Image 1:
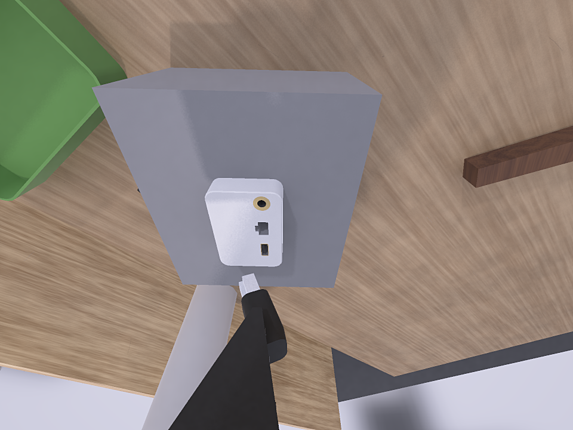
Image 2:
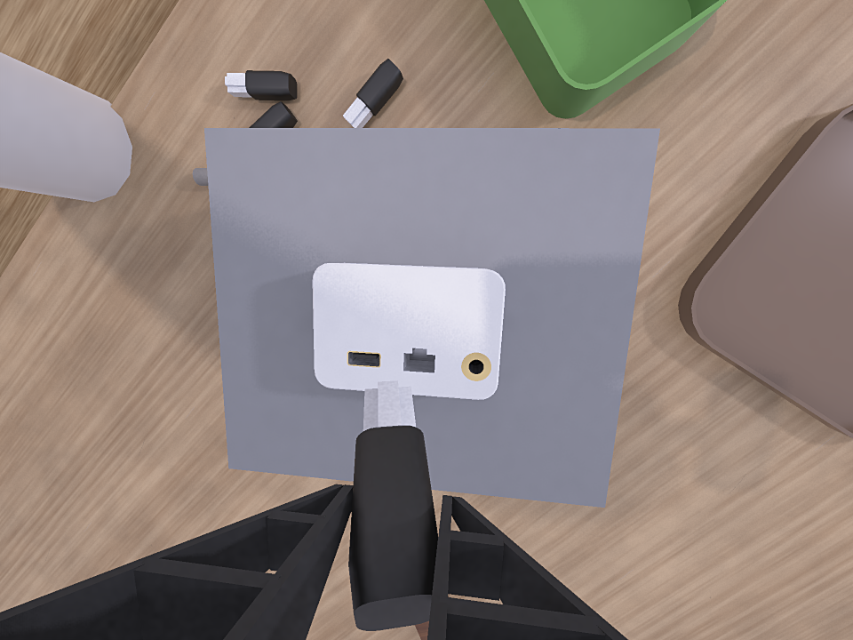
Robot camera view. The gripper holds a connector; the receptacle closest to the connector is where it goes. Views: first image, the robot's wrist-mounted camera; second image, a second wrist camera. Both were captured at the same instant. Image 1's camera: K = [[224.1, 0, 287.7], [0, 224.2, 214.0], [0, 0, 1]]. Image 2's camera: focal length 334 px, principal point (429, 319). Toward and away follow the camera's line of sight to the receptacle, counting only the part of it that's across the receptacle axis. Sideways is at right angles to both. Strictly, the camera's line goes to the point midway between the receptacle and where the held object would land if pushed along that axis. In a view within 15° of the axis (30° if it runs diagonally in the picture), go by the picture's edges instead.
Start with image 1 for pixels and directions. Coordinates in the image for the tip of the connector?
(248, 282)

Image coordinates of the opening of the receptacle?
(263, 228)

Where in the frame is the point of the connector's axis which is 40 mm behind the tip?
(270, 343)

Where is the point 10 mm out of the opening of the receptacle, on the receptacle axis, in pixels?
(261, 238)

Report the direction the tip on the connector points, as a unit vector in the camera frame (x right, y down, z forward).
[-0.37, -0.38, 0.85]

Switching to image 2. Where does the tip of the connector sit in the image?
(388, 396)

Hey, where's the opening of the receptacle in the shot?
(419, 363)

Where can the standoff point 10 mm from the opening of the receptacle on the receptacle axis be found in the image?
(415, 371)

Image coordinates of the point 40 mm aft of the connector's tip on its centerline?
(396, 580)

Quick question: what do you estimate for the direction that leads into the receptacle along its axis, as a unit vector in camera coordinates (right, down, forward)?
[0.10, -0.17, 0.98]

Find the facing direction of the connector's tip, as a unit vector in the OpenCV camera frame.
[-0.13, -0.54, 0.83]

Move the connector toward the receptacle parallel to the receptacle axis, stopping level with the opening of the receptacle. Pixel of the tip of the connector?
(413, 352)

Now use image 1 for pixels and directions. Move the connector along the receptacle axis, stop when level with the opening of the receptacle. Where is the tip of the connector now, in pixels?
(257, 231)

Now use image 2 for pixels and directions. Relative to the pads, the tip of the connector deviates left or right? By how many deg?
Left, 14 degrees

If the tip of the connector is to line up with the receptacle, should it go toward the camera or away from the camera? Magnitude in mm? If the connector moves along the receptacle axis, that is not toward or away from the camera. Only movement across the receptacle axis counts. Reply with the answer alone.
Away, 3 mm

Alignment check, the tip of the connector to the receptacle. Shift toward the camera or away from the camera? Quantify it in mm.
Away, 3 mm

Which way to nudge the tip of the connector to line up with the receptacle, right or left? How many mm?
Right, 4 mm

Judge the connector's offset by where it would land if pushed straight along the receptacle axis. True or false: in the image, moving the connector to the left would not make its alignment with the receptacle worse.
False

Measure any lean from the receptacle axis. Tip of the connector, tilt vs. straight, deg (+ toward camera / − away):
16°

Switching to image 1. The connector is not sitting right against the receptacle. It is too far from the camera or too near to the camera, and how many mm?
Too far from the camera, by 3 mm.
